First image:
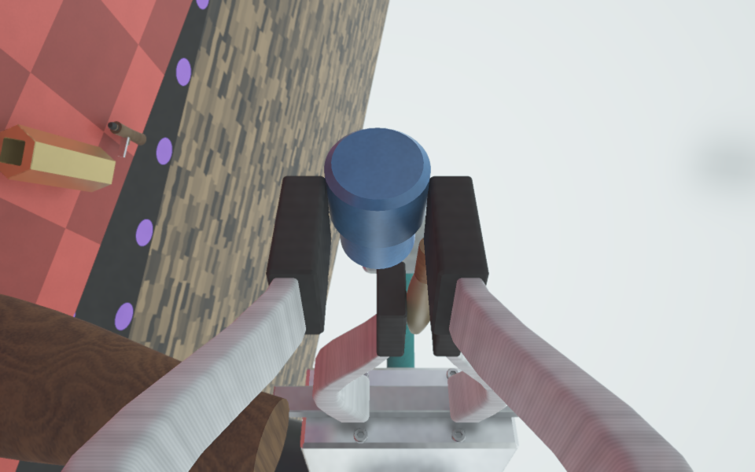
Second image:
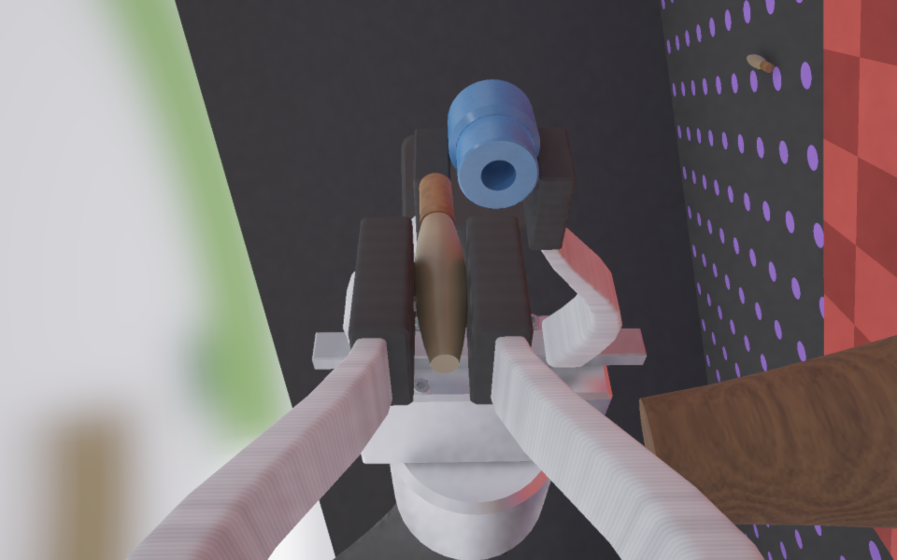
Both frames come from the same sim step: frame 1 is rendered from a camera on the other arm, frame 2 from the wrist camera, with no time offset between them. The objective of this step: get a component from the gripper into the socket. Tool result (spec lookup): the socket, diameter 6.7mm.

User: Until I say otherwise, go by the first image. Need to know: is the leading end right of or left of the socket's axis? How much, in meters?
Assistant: Right, 0.0117 m
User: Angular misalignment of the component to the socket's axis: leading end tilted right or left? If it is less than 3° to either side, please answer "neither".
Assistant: neither
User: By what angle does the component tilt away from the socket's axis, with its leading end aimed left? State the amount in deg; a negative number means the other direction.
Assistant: -1
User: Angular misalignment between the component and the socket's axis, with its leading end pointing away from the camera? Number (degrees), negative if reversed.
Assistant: +2
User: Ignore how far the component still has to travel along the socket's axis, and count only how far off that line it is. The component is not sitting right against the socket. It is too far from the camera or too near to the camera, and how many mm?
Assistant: Too far from the camera, by 2.3 mm.
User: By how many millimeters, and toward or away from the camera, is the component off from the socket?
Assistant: 2.3 mm away from the camera.
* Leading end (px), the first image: (432, 245)
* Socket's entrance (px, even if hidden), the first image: (377, 237)
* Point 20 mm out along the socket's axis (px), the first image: (377, 282)
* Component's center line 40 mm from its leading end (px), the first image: (416, 325)
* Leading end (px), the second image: (435, 186)
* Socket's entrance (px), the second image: (498, 175)
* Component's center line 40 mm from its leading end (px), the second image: (444, 352)
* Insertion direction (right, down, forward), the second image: [-0.02, -0.64, 0.76]
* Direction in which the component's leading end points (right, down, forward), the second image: [-0.04, -0.67, 0.74]
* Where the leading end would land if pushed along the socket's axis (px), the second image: (435, 170)
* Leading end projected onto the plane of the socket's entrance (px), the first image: (434, 232)
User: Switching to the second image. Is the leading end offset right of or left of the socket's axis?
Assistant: Left
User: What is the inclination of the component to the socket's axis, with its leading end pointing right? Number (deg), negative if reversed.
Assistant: -1
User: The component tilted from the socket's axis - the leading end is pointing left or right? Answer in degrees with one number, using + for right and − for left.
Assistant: -1
